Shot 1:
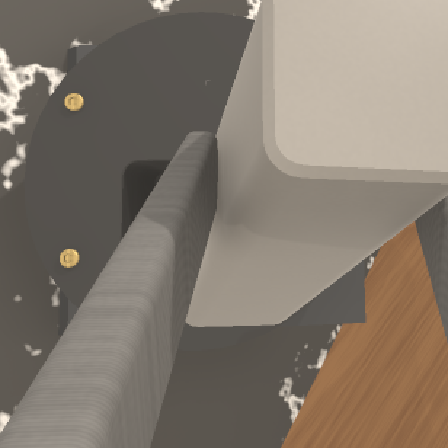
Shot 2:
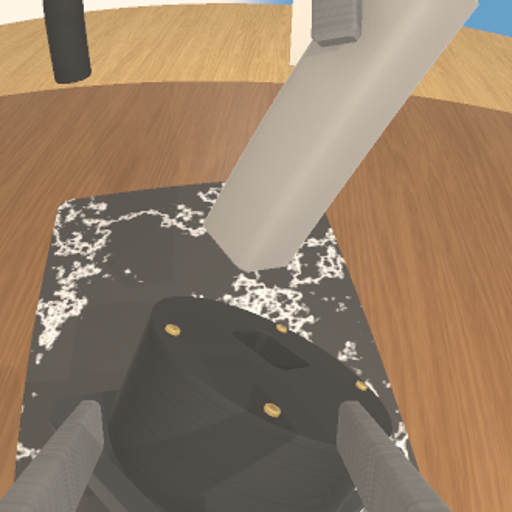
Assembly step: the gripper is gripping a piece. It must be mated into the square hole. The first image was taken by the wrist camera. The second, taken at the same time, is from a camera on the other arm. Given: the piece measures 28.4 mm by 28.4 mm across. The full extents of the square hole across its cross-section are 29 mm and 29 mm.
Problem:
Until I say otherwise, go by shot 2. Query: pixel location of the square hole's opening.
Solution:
x=271, y=348
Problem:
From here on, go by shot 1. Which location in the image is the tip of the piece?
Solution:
x=236, y=271
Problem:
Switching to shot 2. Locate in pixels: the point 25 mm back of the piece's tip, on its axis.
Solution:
x=277, y=194
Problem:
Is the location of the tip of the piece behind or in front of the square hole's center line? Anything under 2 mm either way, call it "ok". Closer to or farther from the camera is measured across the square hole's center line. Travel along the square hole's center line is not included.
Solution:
In front
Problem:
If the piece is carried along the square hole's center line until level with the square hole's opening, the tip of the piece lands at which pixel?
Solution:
x=206, y=325
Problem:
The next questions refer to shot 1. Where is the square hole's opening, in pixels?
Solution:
x=169, y=206
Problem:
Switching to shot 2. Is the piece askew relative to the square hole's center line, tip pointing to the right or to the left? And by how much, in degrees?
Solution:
6 deg left
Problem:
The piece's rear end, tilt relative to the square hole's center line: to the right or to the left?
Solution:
Right
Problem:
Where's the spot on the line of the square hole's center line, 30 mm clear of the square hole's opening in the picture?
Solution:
x=304, y=286
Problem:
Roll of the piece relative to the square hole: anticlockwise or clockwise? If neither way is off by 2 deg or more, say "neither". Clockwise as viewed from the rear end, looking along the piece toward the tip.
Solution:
neither
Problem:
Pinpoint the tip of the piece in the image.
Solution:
x=245, y=245
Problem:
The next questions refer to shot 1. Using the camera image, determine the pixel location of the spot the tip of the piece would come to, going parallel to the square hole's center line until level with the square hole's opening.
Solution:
x=248, y=263
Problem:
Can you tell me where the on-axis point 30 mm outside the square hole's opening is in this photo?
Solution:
x=148, y=204
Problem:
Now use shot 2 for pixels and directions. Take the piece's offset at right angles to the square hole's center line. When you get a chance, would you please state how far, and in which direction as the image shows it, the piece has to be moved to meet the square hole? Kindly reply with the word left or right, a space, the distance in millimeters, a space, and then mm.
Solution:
right 28 mm
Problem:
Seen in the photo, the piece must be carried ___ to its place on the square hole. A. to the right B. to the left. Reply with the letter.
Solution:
A
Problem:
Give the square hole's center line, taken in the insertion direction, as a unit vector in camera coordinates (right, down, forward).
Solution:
[-0.45, 0.82, 0.35]
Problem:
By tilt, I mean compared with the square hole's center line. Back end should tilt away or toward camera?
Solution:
away
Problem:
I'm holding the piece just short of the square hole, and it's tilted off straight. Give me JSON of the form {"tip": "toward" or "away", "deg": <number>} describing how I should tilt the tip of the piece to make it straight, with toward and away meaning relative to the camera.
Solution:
{"tip": "toward", "deg": 20}
